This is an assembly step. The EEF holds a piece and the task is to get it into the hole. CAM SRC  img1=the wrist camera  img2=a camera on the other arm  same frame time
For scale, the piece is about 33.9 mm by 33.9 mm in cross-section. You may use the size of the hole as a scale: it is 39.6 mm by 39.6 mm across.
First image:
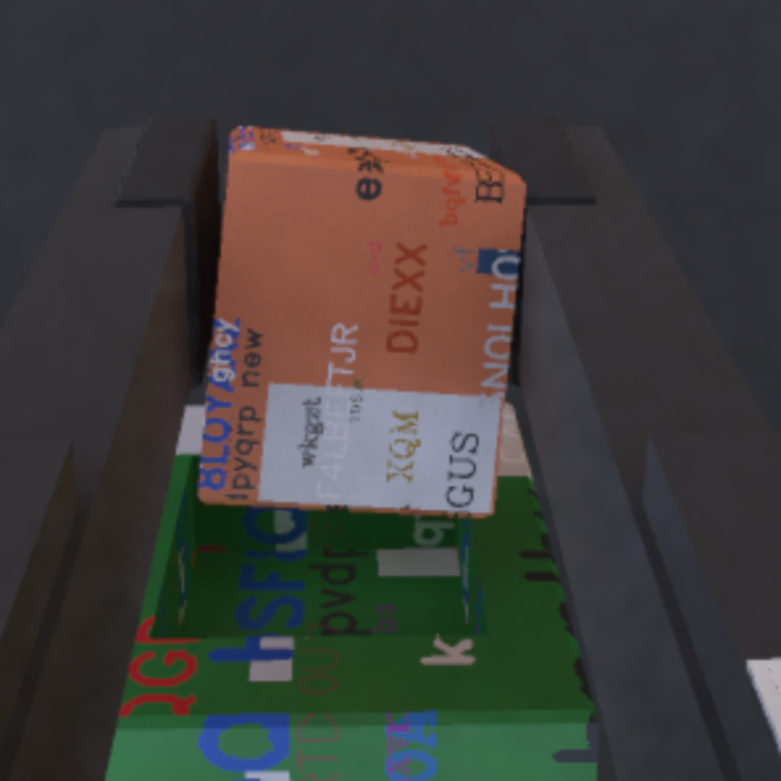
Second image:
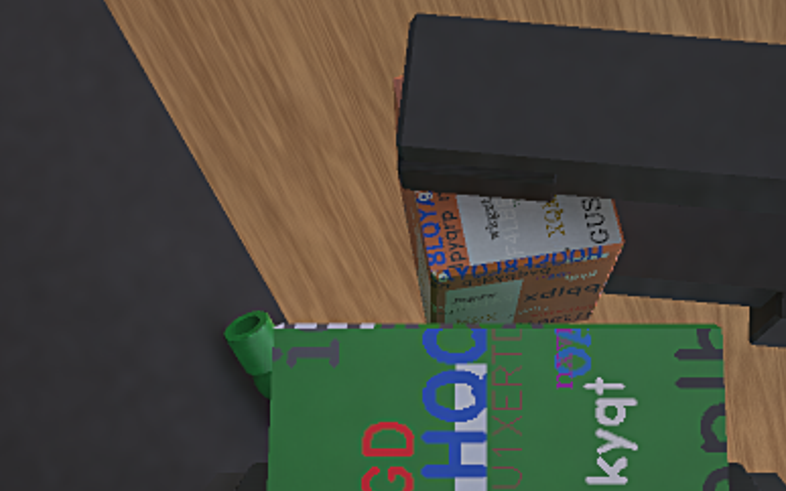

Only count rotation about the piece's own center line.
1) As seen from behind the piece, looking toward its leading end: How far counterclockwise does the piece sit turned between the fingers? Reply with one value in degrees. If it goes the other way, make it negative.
+5
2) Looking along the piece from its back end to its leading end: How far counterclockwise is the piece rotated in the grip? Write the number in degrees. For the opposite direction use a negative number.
+5
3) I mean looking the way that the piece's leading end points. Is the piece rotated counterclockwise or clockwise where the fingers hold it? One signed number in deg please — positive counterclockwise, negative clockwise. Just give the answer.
+5
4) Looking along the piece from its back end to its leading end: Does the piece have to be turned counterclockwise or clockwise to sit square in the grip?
Clockwise
